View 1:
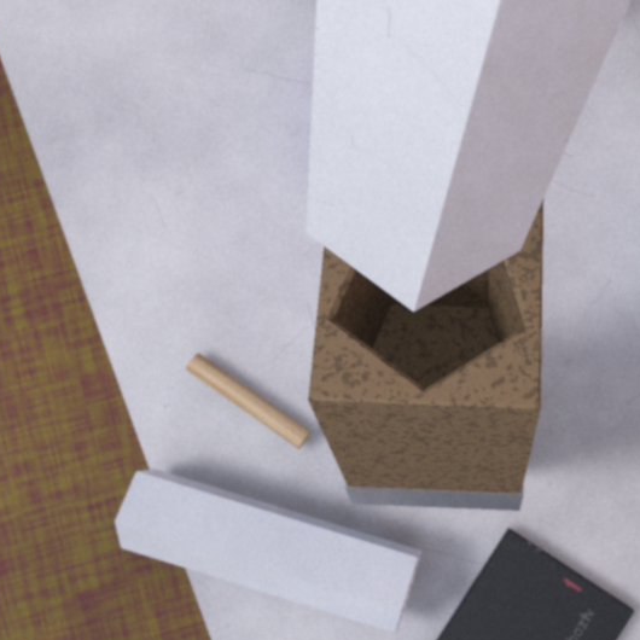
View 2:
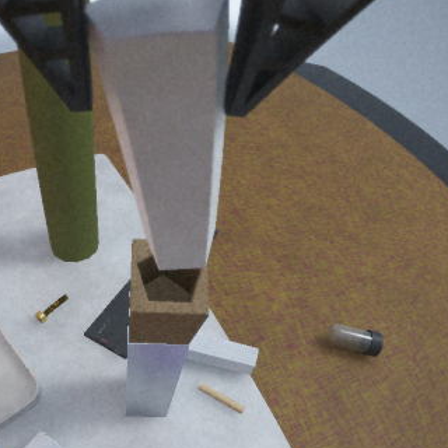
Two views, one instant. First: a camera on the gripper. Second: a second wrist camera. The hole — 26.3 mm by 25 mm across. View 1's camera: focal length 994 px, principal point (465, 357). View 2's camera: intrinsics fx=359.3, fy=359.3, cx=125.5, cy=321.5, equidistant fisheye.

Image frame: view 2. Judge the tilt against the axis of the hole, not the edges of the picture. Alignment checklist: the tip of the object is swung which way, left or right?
right
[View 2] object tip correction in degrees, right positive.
-8
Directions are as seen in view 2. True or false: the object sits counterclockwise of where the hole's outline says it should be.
True.
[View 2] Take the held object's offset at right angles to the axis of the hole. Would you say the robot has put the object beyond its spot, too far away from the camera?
Yes
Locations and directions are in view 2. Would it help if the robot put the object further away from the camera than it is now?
No
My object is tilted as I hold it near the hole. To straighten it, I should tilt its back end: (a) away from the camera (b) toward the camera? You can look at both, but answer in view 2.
a
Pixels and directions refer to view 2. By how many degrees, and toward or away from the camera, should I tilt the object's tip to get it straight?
5 degrees, toward the camera.
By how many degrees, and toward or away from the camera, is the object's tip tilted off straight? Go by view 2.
5 degrees, away from the camera.
